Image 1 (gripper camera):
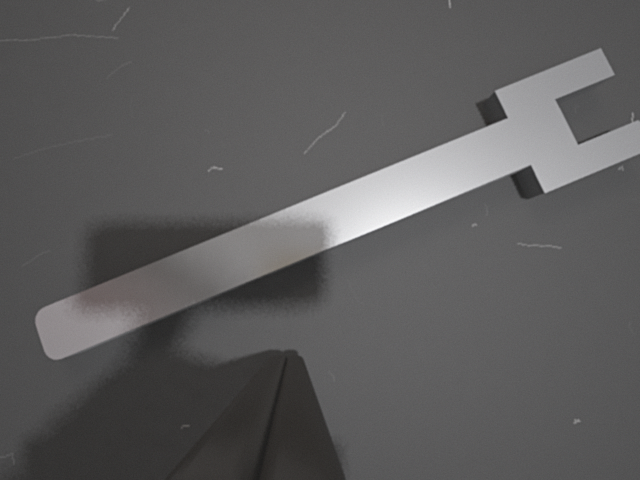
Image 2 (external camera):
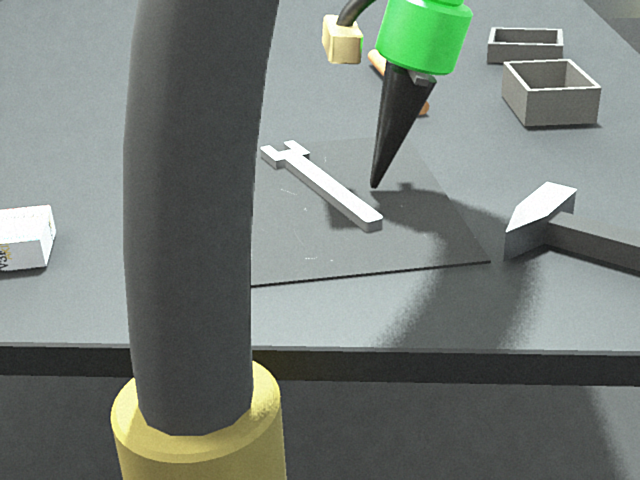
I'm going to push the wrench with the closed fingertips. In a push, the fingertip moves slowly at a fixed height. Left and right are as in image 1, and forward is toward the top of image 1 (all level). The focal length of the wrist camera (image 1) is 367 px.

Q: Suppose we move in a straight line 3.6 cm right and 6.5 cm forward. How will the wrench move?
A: It slides along with almost no turn.

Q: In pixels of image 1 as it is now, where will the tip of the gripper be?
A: [403, 151]
